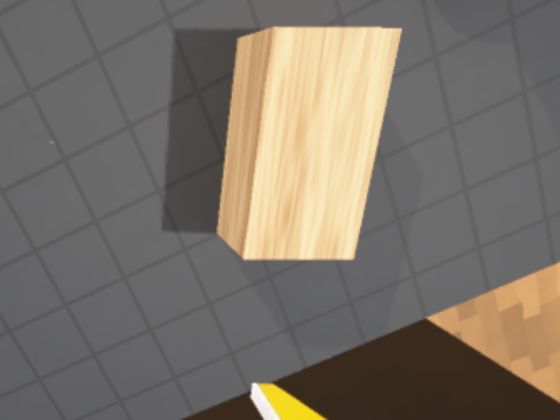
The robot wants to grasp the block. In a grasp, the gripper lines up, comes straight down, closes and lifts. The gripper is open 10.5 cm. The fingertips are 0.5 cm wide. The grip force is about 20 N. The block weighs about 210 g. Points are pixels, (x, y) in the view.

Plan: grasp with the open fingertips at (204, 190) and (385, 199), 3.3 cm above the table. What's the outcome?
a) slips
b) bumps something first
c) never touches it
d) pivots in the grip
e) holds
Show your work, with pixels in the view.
Way in: clear.
The fingers overlap it by 1.6 cm from their tips.
Width at the pads: 6.1 cm
Once gripped, the pads press on it head-on.
Weight: about 210 g
Center of mass: (294, 147), 2.6 cm horizontally from the middle of where it's gripped
The pads can hold that.
Answer: e
